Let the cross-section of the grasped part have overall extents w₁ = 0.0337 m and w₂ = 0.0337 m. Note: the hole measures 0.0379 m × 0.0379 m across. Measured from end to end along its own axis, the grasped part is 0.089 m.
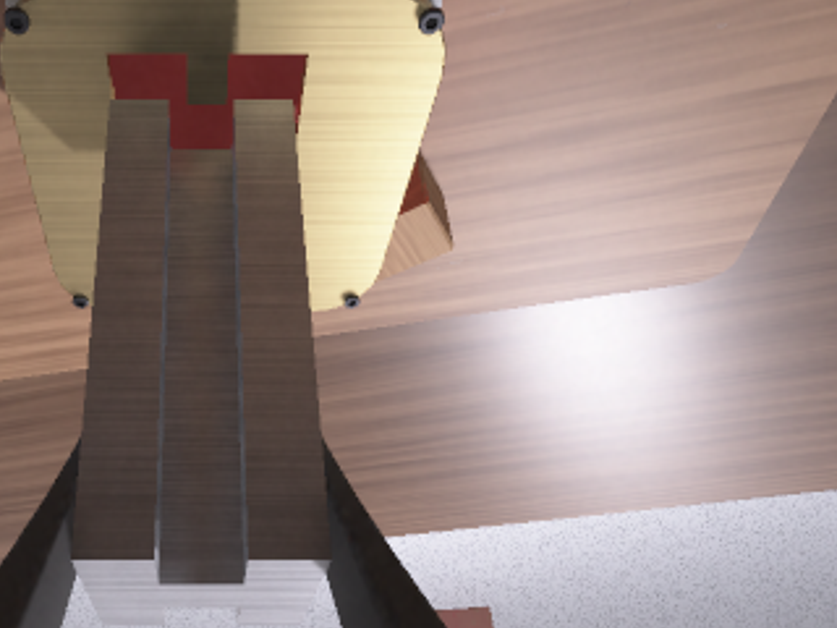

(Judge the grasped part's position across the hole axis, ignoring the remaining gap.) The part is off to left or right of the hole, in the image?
Left

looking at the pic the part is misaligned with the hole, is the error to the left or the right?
to the left
